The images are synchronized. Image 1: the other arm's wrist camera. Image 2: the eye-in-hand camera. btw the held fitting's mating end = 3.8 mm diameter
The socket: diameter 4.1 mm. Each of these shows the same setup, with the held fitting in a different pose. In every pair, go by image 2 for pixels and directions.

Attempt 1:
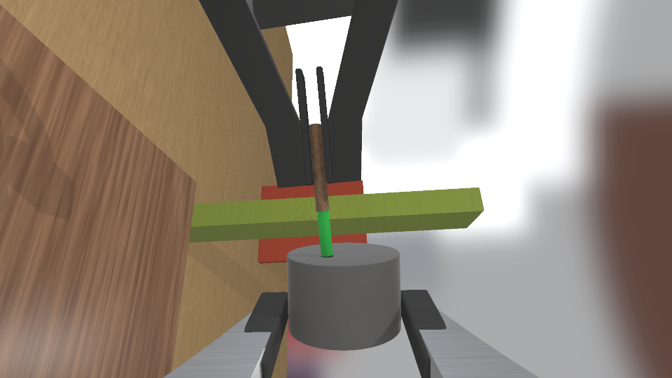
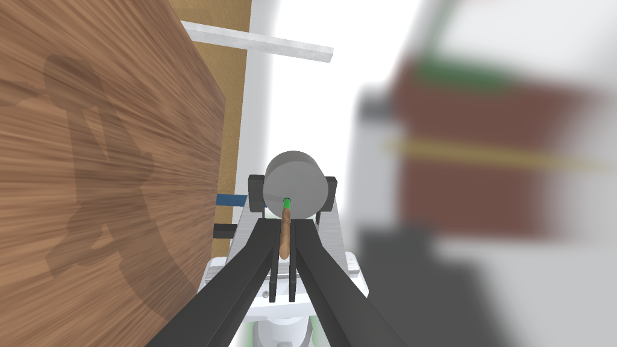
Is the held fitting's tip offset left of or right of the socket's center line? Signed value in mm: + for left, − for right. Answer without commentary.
0.0

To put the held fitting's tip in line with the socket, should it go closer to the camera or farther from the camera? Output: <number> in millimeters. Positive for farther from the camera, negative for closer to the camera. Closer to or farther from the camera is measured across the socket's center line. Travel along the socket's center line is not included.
0.0
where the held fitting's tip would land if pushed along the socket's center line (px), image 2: (286, 201)
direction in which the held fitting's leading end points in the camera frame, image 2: [-0.09, -0.35, 0.93]

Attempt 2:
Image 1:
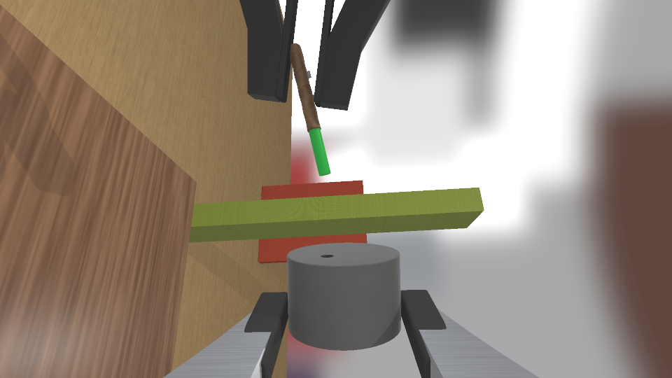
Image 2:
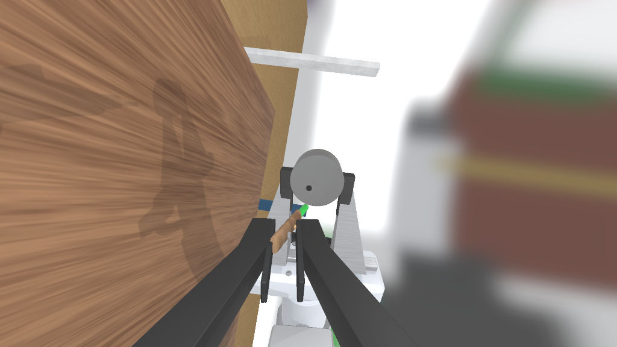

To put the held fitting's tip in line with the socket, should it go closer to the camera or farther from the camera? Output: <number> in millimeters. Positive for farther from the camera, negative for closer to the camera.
-1.7
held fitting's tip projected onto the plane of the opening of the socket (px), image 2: (308, 190)
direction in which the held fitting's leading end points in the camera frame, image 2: [0.26, -0.20, 0.94]

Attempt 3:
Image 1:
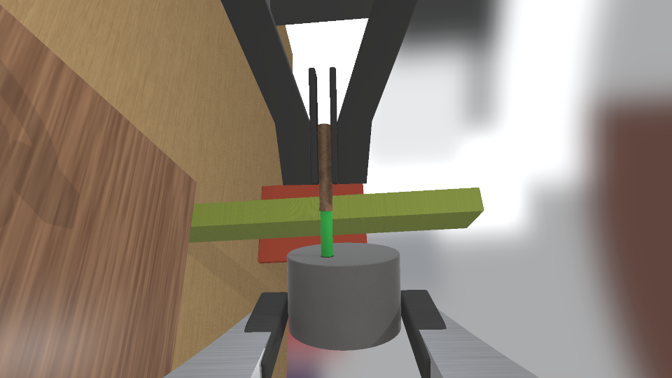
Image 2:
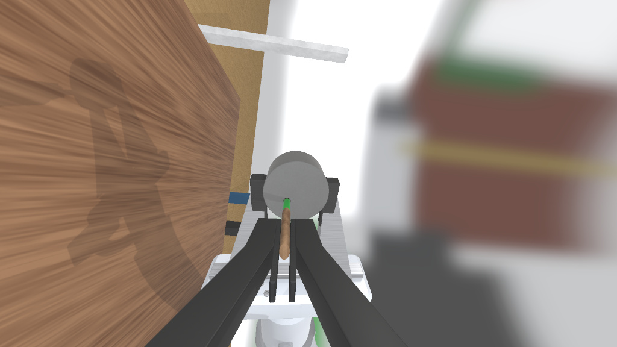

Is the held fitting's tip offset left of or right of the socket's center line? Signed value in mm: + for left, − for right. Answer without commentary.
0.0

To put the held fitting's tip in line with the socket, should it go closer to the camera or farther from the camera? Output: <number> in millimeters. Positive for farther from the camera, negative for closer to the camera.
0.0
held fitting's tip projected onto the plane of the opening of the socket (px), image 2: (286, 201)
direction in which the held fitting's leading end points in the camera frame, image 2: [-0.09, -0.35, 0.93]

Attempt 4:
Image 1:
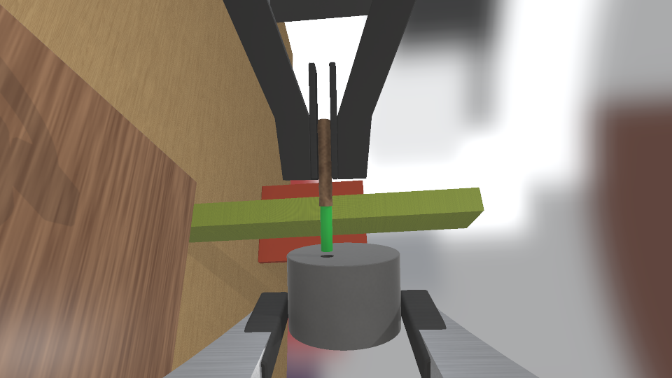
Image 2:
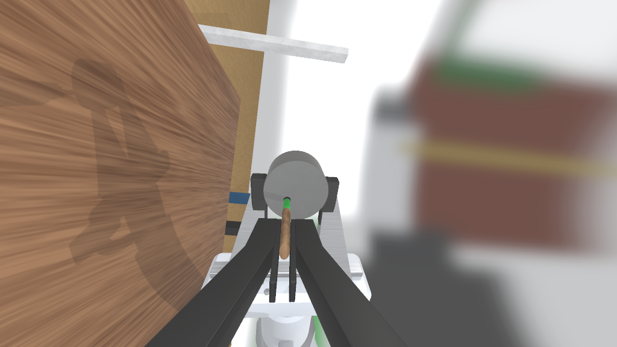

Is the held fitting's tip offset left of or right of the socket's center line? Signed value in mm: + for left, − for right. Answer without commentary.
0.0

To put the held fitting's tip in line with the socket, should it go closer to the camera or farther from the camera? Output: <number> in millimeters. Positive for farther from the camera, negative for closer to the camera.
0.1
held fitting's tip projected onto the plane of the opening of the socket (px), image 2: (286, 199)
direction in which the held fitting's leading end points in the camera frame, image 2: [-0.09, -0.35, 0.93]

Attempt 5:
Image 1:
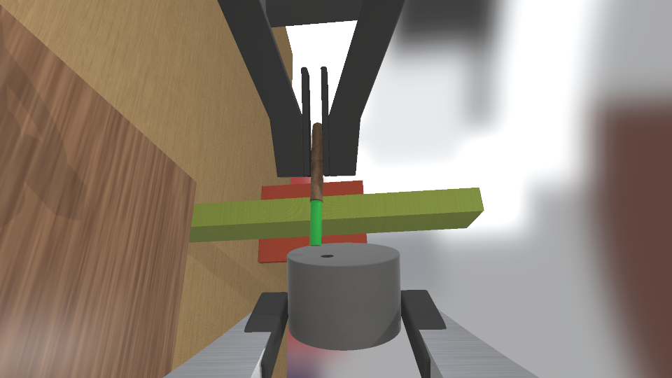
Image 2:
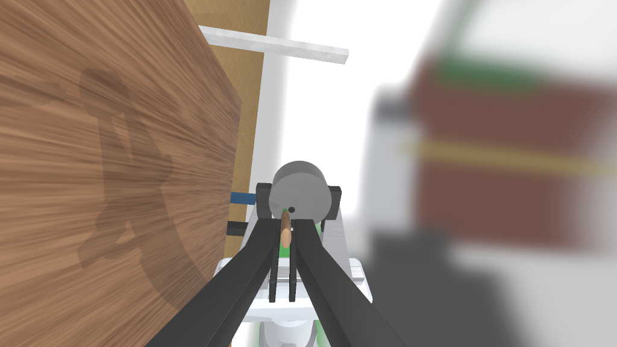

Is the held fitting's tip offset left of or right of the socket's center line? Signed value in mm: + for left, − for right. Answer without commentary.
3.7

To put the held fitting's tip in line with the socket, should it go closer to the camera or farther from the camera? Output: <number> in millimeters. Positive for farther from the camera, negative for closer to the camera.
0.8
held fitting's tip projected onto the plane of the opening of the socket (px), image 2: (285, 208)
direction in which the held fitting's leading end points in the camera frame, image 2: [-0.14, -0.07, 0.99]

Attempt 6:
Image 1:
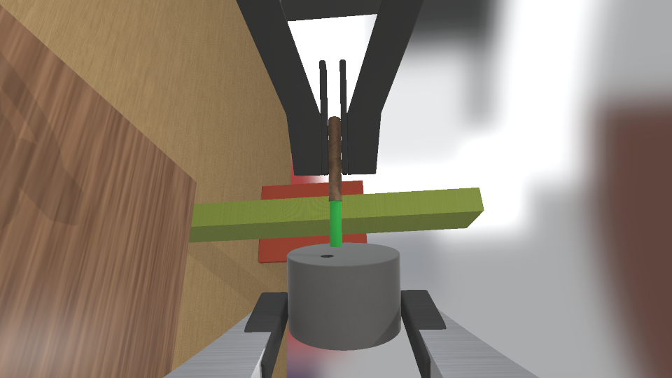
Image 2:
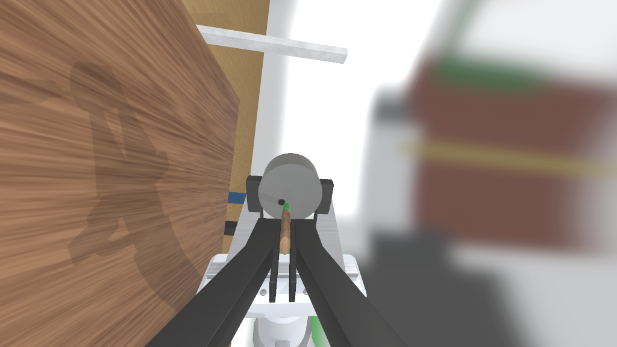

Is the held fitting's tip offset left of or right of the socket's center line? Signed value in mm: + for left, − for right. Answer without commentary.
-2.9

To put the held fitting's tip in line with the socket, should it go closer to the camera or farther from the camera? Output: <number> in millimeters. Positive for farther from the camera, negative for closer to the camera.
-0.6
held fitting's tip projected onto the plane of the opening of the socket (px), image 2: (286, 203)
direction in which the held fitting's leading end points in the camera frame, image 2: [-0.11, -0.22, 0.97]
